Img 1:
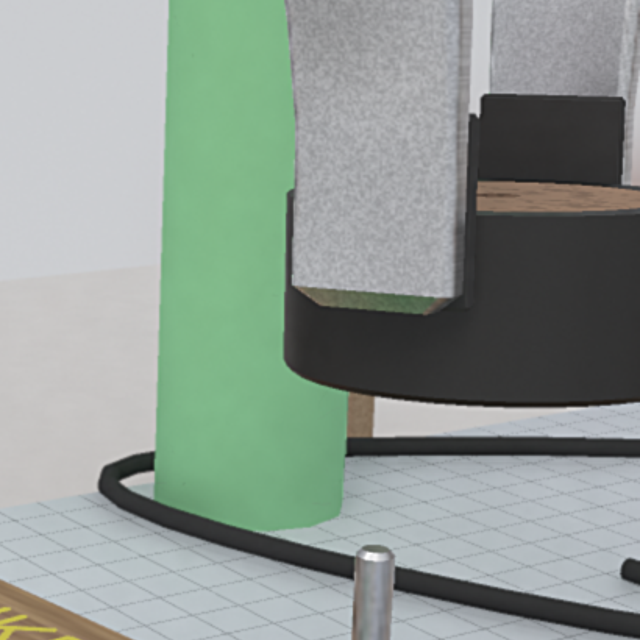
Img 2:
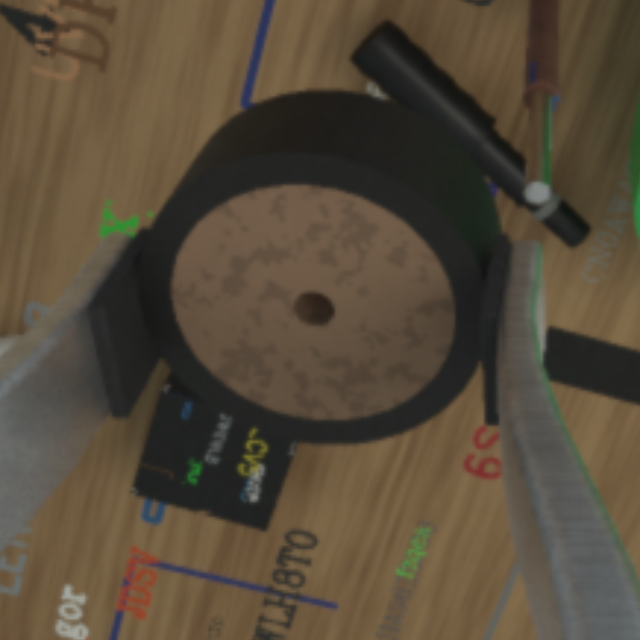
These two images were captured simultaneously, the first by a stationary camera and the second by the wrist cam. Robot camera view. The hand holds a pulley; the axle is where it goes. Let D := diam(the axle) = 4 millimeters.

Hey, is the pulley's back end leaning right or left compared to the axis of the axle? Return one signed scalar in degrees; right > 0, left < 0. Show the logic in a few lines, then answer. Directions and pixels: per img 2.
Leading end at [344, 232]
10 mm back along its center line: [329, 269]
If it were straight, that would be at [332, 266]
The difference has a component of 2.8 px left
At about 7.41 px/mm, that's 2.8 / 7.41 = 0.4 mm
Its back end leans asin(0.4 / 10) = 2° that way, so its leading end points right
Answer: -2
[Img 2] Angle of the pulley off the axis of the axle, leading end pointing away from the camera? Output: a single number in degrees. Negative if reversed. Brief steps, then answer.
Leading end at [344, 232]
10 mm back along its center line: [329, 269]
If it were straight, that would be at [332, 266]
The difference has a component of 3.7 px away from the camera
At about 6.29 px/mm, that's 3.7 / 6.29 = 0.6 mm
Its back end leans asin(0.6 / 10) = 3° that way, so its leading end points toward the camera
Answer: -3
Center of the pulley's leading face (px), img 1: [489, 370]
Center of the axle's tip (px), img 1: [375, 548]
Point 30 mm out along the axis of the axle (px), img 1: [392, 260]
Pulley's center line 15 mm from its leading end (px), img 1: [494, 236]
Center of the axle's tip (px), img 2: [537, 195]
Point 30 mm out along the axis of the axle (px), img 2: [533, 294]
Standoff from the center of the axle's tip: 13.4 mm
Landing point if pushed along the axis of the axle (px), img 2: [357, 191]
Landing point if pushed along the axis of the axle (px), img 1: [481, 485]
